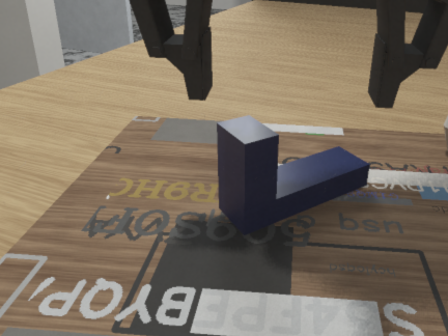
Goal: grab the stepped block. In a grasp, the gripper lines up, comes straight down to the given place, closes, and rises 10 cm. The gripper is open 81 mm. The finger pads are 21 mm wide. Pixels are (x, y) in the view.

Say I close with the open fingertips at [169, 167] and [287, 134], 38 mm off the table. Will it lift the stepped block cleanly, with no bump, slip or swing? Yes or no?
Yes
